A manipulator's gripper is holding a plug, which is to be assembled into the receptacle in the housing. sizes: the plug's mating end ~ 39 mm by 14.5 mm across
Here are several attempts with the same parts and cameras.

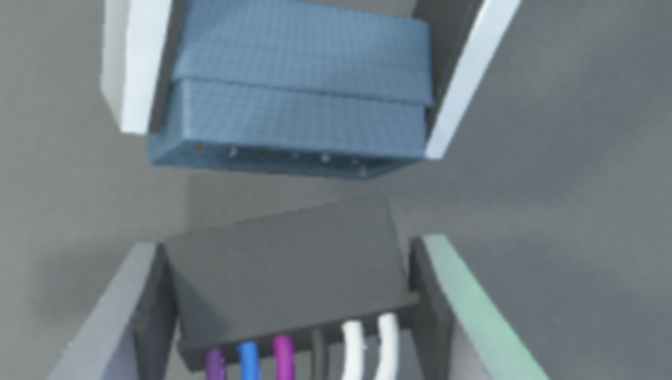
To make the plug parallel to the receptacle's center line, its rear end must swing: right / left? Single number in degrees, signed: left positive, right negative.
9.9
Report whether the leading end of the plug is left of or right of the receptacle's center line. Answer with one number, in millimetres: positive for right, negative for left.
-2.2
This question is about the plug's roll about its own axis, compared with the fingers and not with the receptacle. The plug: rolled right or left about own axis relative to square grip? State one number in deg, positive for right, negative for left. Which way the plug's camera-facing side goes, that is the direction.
-1.4
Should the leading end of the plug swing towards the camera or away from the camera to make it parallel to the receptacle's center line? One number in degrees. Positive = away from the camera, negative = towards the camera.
-14.9
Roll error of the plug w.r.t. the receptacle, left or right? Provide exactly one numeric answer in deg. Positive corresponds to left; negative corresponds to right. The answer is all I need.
26.3
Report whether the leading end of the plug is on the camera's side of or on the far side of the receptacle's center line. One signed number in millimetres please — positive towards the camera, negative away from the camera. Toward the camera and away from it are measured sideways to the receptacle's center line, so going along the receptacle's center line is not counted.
-5.6
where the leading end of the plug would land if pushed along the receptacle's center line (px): [275, 169]
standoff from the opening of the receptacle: 11.1 mm

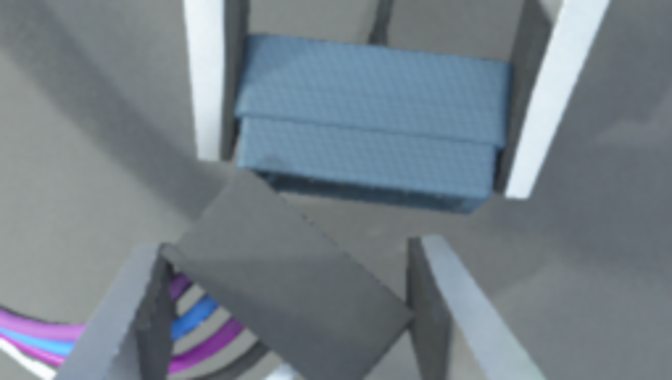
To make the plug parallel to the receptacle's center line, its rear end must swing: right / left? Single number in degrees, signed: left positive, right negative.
-33.9
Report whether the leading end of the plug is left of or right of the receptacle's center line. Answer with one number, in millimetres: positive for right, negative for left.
-4.1
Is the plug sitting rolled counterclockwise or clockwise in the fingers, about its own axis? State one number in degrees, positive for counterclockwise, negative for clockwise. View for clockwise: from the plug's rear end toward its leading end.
0.8
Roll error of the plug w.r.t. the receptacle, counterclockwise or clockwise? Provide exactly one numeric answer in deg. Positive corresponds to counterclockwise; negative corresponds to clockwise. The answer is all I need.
-0.7
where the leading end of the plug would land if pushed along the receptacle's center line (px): [337, 181]
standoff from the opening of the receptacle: 11.0 mm

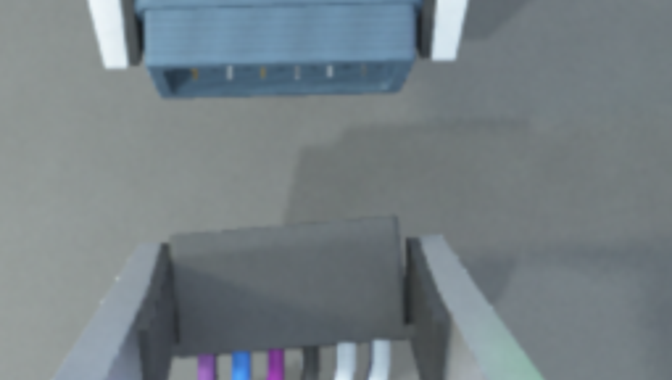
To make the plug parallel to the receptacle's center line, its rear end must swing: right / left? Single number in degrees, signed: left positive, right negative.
3.5
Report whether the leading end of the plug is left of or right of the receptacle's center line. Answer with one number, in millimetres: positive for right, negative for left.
-0.1
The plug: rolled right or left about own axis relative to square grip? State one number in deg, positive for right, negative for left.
0.0
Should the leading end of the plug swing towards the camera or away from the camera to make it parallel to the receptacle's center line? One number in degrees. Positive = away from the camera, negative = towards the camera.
-1.5
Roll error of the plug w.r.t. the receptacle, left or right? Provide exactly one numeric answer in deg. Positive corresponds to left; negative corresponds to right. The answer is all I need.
0.9
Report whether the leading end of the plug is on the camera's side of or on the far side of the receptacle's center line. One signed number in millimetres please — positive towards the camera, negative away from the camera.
-2.2
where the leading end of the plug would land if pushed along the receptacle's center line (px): [280, 84]
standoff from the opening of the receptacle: 26.3 mm

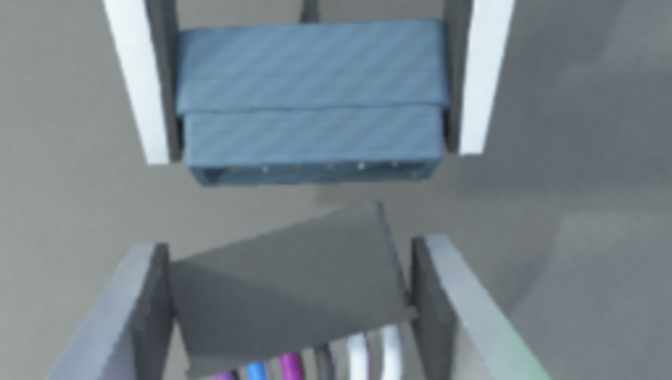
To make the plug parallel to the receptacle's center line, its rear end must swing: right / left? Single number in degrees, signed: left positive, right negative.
14.8
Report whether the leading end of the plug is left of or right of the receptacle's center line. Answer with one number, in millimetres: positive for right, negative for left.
-7.5
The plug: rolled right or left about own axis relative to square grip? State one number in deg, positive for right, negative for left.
-8.5
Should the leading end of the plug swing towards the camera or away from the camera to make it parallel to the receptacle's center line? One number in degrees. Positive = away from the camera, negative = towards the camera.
2.7
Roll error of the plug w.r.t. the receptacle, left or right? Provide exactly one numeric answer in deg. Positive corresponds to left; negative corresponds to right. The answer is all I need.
7.1
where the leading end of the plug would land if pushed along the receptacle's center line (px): [272, 167]
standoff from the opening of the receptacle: 11.9 mm

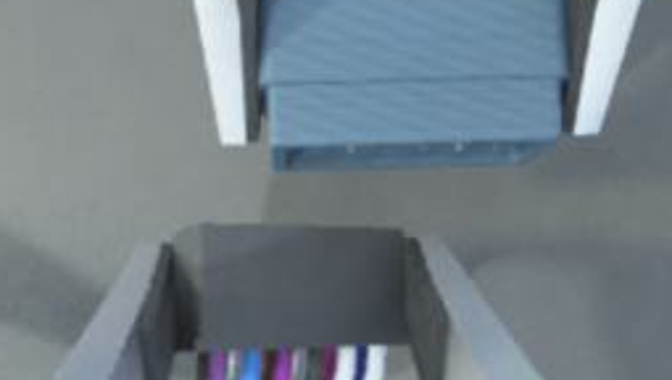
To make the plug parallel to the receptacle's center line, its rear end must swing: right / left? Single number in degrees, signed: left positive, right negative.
0.6
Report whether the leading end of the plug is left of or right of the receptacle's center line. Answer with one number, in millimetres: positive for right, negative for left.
-20.3
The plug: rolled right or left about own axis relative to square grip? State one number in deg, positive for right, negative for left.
23.8
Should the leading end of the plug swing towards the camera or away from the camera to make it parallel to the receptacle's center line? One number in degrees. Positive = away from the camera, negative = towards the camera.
0.0
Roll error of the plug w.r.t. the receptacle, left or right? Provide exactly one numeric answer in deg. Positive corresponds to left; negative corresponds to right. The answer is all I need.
-23.8
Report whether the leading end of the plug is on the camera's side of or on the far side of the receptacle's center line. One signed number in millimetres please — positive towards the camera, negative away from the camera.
-10.1
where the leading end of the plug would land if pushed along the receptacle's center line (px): [287, 173]
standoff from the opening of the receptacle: 10.4 mm

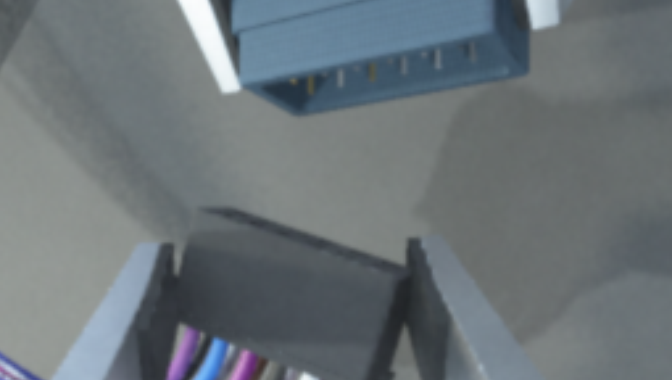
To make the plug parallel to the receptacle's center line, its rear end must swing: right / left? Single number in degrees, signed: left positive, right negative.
-15.7
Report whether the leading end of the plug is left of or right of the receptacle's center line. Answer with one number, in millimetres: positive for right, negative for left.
-12.4
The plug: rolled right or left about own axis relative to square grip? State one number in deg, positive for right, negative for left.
-24.6
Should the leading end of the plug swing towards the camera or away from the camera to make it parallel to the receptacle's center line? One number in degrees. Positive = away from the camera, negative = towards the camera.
18.6
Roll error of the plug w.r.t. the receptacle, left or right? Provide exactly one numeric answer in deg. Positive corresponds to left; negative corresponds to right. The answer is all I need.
-9.1
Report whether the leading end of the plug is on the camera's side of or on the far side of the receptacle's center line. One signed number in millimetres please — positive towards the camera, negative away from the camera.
-7.8
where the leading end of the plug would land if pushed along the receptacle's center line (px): [308, 97]
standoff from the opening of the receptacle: 25.3 mm
